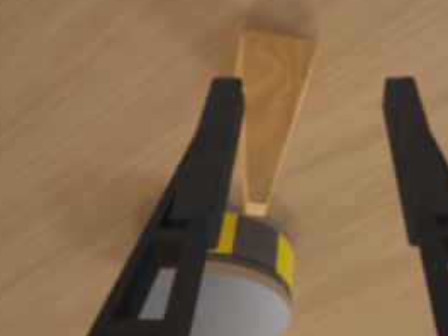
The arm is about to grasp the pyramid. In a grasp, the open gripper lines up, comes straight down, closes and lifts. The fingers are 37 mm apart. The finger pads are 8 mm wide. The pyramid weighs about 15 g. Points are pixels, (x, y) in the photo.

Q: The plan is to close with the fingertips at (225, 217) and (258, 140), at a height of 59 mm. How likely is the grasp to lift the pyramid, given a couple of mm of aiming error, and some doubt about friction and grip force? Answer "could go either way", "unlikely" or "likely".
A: likely
